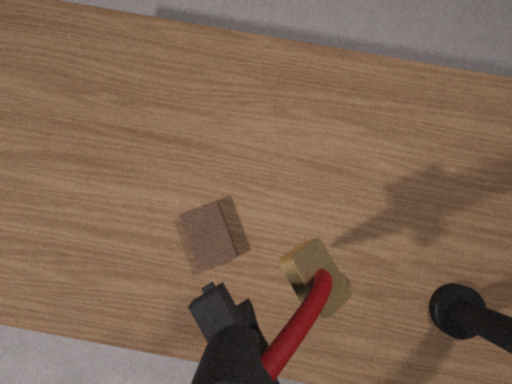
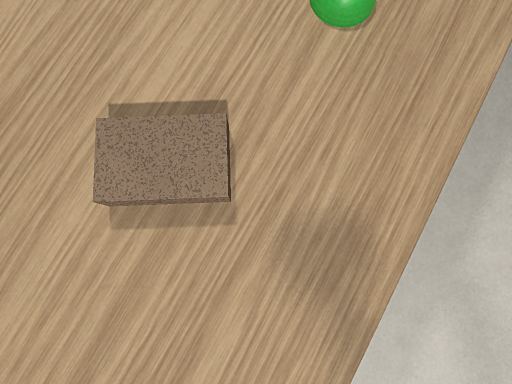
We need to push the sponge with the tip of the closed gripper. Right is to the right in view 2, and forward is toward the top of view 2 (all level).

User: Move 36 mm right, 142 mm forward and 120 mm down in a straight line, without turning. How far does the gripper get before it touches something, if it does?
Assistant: All the way
